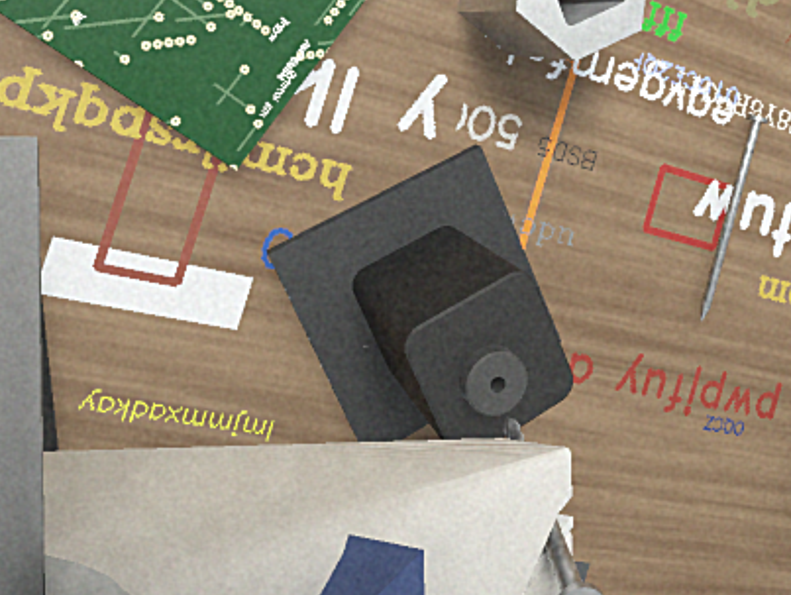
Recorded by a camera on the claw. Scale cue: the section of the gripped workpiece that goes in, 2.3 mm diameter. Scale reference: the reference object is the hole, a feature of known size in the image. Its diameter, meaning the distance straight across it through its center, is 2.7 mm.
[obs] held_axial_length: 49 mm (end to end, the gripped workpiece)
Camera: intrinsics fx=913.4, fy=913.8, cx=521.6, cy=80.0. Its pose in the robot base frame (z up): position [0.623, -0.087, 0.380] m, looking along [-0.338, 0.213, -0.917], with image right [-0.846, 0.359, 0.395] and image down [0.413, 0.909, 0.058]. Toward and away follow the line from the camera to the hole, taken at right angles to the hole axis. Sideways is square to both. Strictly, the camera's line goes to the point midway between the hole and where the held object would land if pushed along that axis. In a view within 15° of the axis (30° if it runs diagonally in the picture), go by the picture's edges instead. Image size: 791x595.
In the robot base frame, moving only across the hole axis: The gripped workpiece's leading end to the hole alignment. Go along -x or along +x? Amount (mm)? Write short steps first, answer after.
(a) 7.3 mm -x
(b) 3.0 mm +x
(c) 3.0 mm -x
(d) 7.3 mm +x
Move right ≈ 2.5 mm, along [-0.95, -0.32, 0.00]
Move to the far side ≈ 2.1 mm, along [-0.32, 0.95, 0.00]
x: 2.5 × -0.95 + 2.1 × -0.32 = -3.0 mm
=> c
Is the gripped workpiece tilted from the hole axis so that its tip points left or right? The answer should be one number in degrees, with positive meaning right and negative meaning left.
8
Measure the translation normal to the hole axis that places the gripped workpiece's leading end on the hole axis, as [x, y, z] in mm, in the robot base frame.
[-3.0, 1.2, 0.0]
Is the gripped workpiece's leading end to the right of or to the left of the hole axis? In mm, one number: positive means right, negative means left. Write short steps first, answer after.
Tip at [507, 417], hole at [497, 384]
Gap along the axis ≈ 11.9 mm
Pushed straight in, it lands at [478, 388]
Its miss has a component of 15.9 px left
Scale that way ≈ 6.49 px/mm
Offset = 15.9 / 6.49 = 2.4 mm
=> -2.4
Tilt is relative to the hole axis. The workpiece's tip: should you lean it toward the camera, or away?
toward
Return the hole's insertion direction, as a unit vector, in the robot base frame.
[0.00, 0.00, -1.00]
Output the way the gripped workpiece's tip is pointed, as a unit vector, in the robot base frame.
[-0.20, 0.14, -0.97]
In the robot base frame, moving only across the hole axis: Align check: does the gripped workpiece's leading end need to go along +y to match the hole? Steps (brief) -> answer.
Move right ≈ 2.5 mm, along [-0.95, -0.32, 0.00]
Move to the far side ≈ 2.1 mm, along [-0.32, 0.95, 0.00]
y: 2.5 × -0.32 + 2.1 × 0.95 = 1.2 mm
=> Yes
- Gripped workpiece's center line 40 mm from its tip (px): [562, 562]
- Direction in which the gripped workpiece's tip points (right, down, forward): [-0.16, -0.01, 0.99]
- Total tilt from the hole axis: 14°
